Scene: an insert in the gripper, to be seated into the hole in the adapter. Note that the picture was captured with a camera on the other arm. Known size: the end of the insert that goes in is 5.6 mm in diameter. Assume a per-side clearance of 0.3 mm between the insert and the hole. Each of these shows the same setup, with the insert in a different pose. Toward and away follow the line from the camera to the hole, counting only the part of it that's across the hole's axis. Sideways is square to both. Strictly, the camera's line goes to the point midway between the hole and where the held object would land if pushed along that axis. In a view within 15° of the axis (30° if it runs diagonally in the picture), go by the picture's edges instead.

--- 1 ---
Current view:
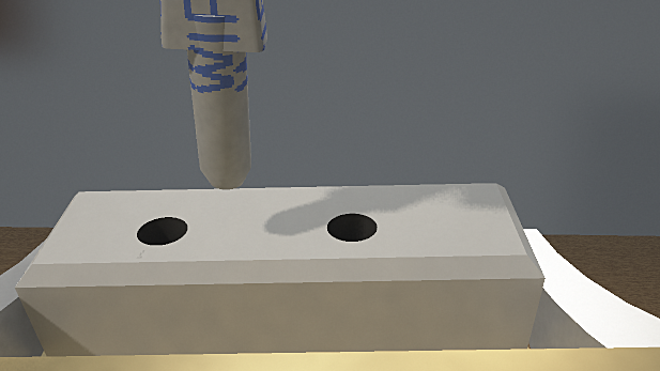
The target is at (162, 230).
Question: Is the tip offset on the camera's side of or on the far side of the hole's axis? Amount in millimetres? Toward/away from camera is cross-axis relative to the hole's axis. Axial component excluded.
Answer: 4.7 mm to the camera's side
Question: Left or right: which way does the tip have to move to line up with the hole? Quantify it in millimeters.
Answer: 8.3 mm left
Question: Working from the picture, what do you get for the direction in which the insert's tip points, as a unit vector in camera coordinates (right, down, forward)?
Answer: [-0.04, 0.78, 0.63]
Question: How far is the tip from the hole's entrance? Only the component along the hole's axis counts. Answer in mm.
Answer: 8.0 mm

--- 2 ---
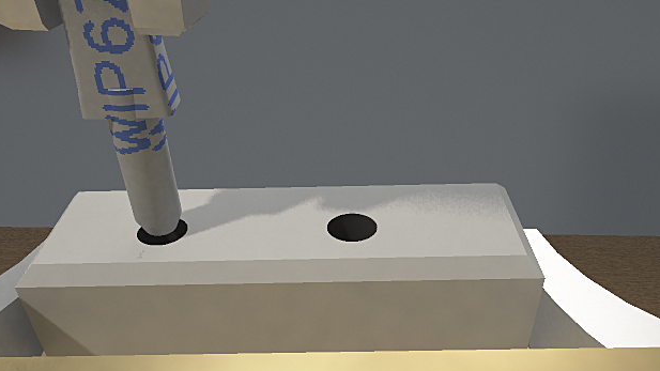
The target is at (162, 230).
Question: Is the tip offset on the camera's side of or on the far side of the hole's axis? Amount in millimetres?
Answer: 0.0 mm
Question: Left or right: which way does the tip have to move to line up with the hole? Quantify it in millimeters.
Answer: 0.0 mm
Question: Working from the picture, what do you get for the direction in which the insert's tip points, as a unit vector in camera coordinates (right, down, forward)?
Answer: [0.02, 0.78, 0.62]
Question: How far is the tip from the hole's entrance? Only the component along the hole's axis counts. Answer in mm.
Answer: 0.5 mm

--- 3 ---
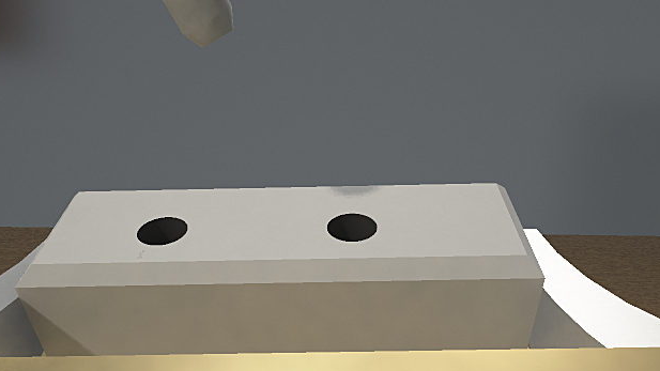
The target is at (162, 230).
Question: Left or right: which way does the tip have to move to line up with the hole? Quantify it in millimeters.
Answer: 9.7 mm left
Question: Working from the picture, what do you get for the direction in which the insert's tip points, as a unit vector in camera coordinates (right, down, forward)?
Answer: [0.46, 0.79, 0.41]
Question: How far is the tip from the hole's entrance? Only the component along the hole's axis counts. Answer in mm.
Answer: 22.3 mm

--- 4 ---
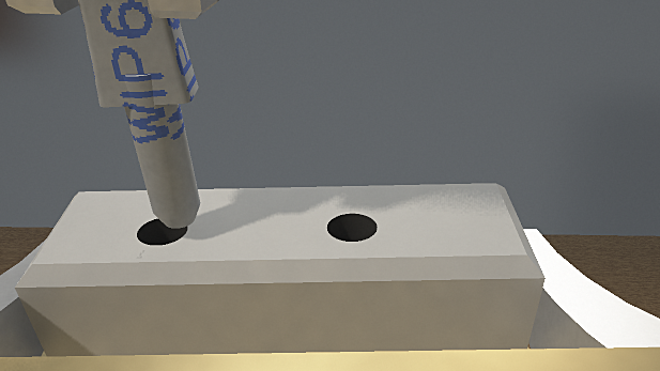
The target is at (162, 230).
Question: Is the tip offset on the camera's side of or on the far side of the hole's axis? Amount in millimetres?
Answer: 1.5 mm to the camera's side
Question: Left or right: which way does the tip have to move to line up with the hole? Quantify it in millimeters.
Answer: 2.3 mm left
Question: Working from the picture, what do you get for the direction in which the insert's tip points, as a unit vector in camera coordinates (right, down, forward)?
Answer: [0.05, 0.80, 0.60]
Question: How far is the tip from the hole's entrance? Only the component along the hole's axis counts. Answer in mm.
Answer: 2.0 mm

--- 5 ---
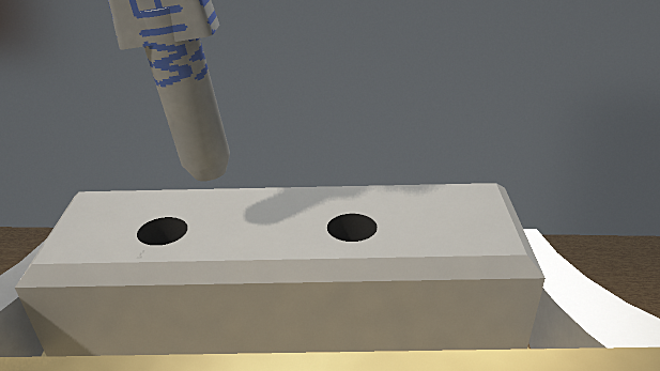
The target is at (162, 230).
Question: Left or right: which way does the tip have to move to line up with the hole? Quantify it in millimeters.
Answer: 6.7 mm left
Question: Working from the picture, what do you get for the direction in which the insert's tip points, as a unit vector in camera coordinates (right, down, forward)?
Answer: [0.14, 0.80, 0.58]
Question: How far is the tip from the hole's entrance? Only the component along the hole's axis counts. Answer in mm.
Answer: 7.7 mm

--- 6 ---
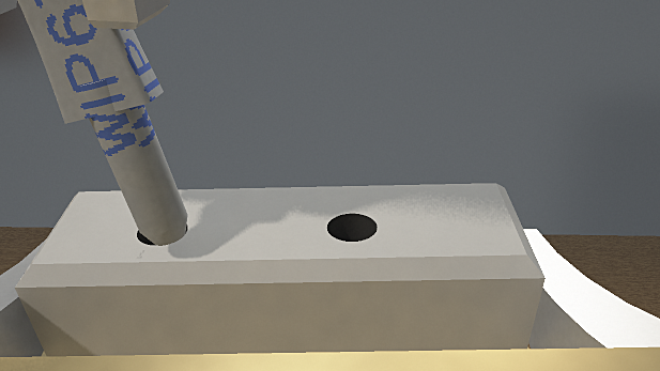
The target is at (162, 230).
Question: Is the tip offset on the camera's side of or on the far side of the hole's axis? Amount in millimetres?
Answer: 5.3 mm to the camera's side
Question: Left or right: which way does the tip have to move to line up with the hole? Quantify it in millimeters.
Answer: 0.7 mm left
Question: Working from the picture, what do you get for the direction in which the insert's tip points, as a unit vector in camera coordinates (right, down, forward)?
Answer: [0.24, 0.85, 0.48]
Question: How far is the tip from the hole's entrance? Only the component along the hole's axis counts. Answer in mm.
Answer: 2.3 mm

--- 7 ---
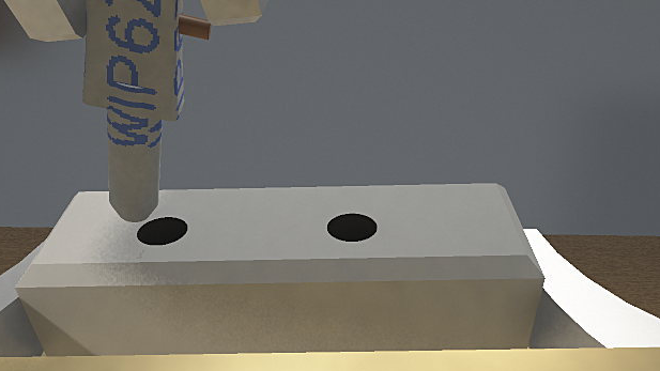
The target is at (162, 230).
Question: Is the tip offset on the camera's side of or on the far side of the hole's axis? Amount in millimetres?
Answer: 1.8 mm to the far side
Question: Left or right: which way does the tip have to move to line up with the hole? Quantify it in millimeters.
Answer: 2.7 mm right
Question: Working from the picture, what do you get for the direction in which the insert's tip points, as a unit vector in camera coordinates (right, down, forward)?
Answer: [-0.23, 0.70, 0.68]
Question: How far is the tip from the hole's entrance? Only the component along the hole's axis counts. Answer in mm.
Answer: 2.3 mm
